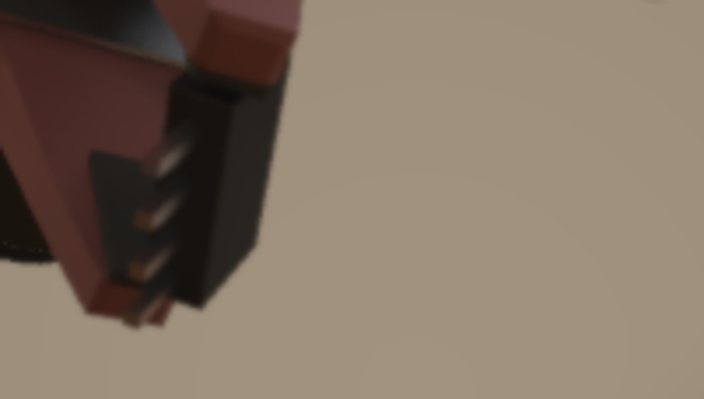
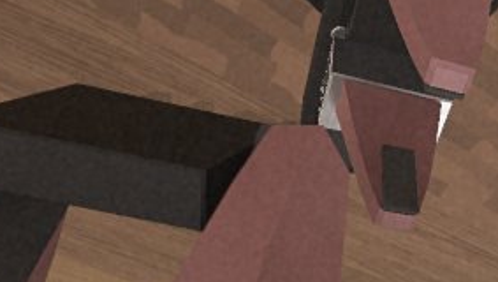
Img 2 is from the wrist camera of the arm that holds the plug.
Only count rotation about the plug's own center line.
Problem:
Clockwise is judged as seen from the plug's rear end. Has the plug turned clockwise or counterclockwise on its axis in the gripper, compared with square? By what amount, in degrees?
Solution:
13.5 degrees clockwise
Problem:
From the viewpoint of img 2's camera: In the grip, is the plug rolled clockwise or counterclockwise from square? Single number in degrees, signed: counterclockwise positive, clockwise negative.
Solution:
-13.5
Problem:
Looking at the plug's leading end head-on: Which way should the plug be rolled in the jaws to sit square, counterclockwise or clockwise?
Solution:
clockwise
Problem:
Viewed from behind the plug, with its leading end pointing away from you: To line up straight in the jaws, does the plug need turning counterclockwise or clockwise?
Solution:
counterclockwise
